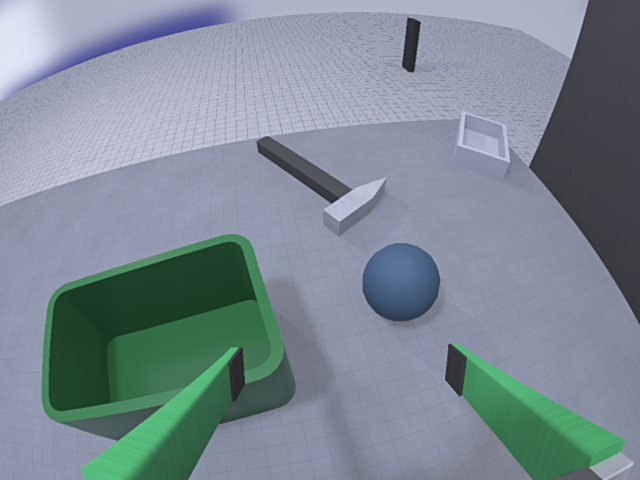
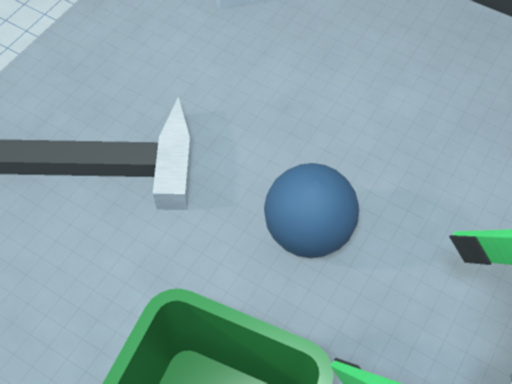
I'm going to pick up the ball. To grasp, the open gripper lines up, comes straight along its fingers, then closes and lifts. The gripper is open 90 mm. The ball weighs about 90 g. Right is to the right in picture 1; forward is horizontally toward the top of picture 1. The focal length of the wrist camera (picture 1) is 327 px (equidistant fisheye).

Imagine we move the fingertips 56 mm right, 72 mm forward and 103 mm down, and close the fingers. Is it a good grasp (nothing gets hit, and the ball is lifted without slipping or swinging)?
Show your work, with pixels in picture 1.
Open fingertips: [349, 319] and [453, 315]
Their height above the table: 22 mm
Way in: clear.
The fingers overlap it by 17 mm from their tips.
They meet a corner or a slope.
That's too steep for friction to hold.
Answer: No

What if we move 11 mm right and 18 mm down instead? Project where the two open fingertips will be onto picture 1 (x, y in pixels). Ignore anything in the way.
[274, 377] and [454, 371]
